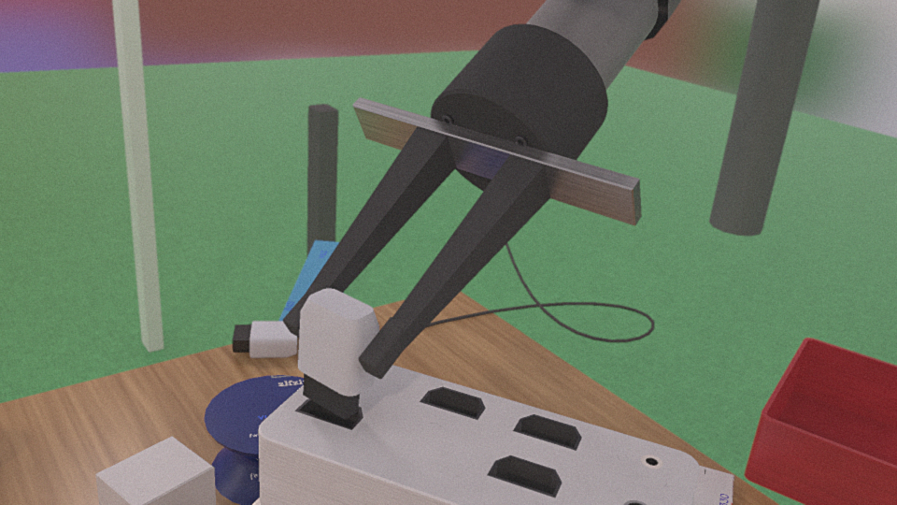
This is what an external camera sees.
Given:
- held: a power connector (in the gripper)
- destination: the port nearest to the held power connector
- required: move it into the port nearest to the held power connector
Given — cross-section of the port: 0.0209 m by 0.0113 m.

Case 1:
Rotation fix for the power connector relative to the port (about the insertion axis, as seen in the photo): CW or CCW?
CCW
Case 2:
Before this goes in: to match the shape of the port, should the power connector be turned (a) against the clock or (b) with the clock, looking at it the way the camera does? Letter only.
a
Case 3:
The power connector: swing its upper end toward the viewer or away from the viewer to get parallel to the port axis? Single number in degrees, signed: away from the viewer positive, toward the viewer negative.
1
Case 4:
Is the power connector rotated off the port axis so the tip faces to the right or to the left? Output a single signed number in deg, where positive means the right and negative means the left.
-2
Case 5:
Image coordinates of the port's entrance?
(332, 410)
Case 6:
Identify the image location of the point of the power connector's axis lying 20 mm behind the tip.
(337, 353)
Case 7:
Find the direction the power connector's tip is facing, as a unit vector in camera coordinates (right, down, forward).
[-0.12, 0.90, 0.41]
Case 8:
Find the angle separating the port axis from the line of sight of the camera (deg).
55
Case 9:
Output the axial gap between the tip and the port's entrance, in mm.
4
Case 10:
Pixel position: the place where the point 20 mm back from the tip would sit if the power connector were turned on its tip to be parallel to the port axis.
(335, 352)
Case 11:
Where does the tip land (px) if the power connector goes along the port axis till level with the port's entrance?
(333, 411)
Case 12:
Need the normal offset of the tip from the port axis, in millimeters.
1
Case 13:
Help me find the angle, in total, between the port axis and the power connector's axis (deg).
2
